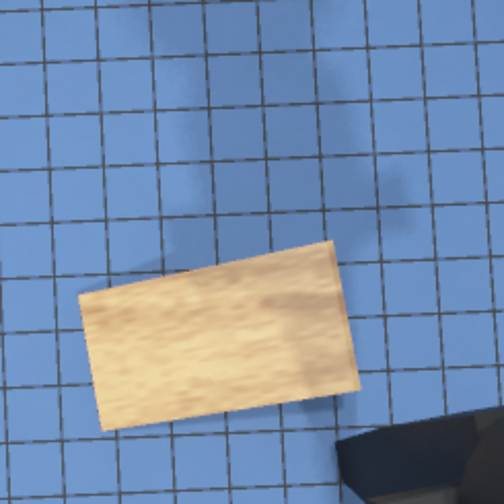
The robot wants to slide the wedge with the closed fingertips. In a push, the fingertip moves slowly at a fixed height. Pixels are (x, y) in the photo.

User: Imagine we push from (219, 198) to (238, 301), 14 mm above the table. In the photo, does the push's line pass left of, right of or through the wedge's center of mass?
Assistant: Through it

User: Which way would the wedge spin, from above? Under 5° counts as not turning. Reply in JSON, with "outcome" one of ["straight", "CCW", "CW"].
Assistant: {"outcome": "straight"}
